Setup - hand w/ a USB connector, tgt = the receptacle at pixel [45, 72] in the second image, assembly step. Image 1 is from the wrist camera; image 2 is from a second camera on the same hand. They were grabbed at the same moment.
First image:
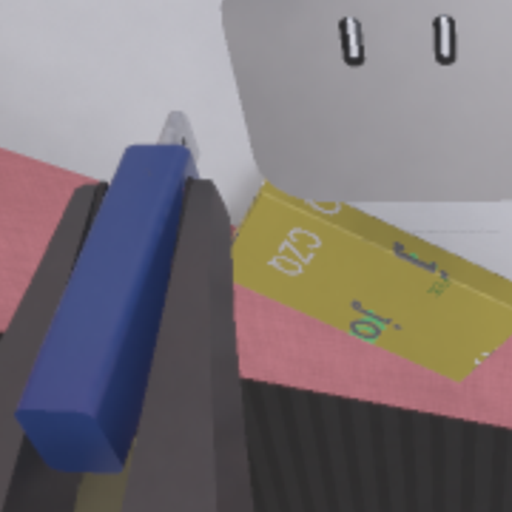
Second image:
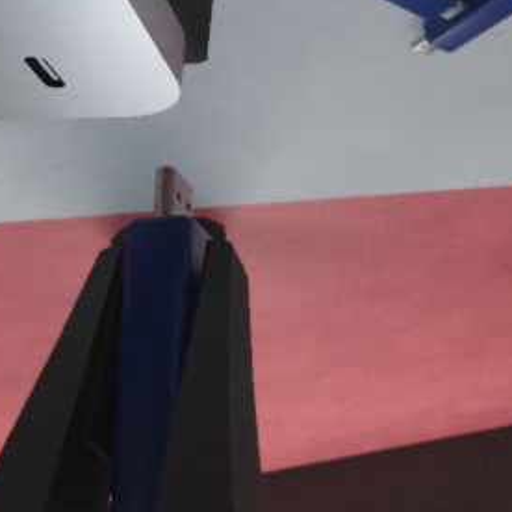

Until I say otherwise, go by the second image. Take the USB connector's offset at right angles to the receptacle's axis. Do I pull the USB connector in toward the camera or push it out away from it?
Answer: Push it out away from the camera, 8 mm.
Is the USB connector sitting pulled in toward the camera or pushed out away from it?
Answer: Pulled in toward the camera, 8 mm.
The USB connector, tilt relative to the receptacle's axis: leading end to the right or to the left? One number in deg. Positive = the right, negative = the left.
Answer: -4
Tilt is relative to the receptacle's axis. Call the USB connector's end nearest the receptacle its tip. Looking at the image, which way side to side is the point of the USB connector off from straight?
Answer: Left
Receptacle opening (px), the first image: (351, 42)
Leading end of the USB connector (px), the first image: (184, 133)
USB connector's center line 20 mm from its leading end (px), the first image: (135, 265)
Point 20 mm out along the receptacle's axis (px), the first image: (338, 154)
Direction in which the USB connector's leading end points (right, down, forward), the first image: [0.10, -0.67, 0.74]
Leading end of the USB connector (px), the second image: (174, 177)
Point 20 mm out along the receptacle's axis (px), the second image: (20, 214)
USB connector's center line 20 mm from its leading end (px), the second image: (168, 338)
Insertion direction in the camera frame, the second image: [0.00, -0.91, 0.41]
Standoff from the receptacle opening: 16 mm
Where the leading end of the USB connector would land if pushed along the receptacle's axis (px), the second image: (187, 65)
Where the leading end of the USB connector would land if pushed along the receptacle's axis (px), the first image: (208, 48)
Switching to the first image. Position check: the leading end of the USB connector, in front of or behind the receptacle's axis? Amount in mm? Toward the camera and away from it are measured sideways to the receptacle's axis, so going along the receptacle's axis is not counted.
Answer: 6 mm behind
